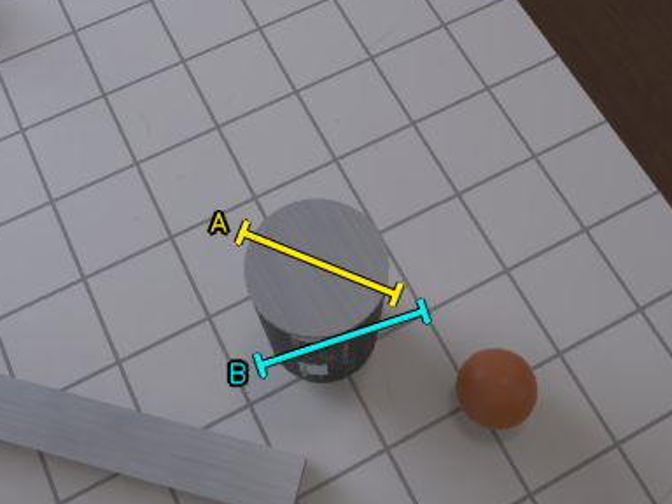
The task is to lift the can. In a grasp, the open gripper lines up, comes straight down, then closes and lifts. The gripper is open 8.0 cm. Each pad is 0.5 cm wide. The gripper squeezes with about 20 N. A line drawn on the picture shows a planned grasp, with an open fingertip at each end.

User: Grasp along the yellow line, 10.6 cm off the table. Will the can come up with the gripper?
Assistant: Yes.
